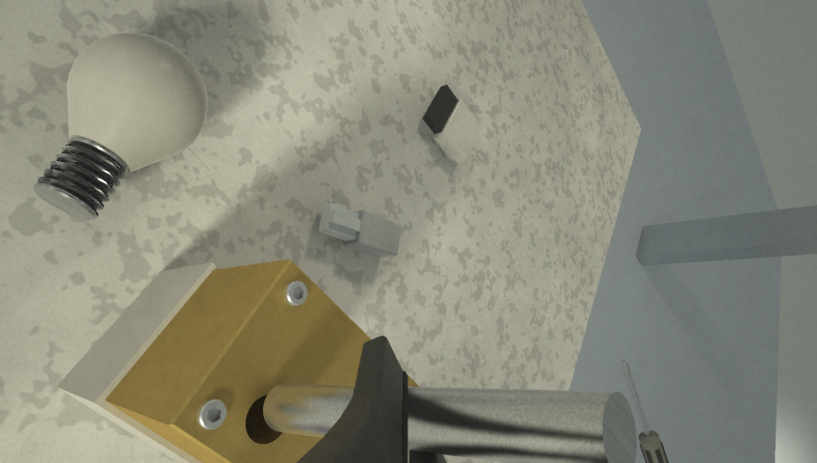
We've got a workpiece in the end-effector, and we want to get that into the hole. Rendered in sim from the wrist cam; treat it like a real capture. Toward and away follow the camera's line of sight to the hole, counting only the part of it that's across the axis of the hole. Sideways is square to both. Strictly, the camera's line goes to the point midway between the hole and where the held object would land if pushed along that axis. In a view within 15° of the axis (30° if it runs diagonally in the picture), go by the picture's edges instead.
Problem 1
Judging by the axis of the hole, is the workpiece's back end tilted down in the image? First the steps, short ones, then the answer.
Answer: Tip at (283, 407)
50 mm back along its center line: (479, 423)
If it were straight, that would be at (475, 451)
The difference has a component of 28.5 px up in the image
At about 7.54 px/mm, that's 28.5 / 7.54 = 3.8 mm
Its back end leans asin(3.8 / 50) = 4° that way, so its tip points down in the image
Final answer: no
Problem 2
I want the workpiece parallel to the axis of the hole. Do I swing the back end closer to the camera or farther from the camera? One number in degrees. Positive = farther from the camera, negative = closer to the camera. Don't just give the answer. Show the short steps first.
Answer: If it were straight, the workpiece would be seen about 33° from end-on
It's seen about 33° from end-on
Its back end leans 33 - 33 = 0°
Final answer: 0
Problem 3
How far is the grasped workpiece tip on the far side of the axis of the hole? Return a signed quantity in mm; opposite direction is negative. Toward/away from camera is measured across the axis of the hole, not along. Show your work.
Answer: Tip at (283, 407), hole at (267, 419)
Gap along the axis ≈ 3.0 mm
Pushed straight in, it lands at (275, 405)
Its miss has a component of 3.9 px farther from the camera
Scale that way ≈ 4.09 px/mm
Offset = 3.9 / 4.09 = 1.0 mm
Final answer: 1.0
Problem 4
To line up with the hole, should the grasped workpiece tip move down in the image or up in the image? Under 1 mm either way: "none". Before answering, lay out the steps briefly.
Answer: Tip at (283, 407), hole at (267, 419)
Gap along the axis ≈ 3.0 mm
Pushed straight in, it lands at (275, 405)
Its miss has a component of 15.3 px up in the image
Scale that way ≈ 5.15 px/mm
Offset = 15.3 / 5.15 = 3.0 mm
Final answer: down
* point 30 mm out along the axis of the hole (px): (359, 444)
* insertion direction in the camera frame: [-0.71, 0.12, 0.70]
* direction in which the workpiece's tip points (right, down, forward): [-0.72, 0.18, 0.67]
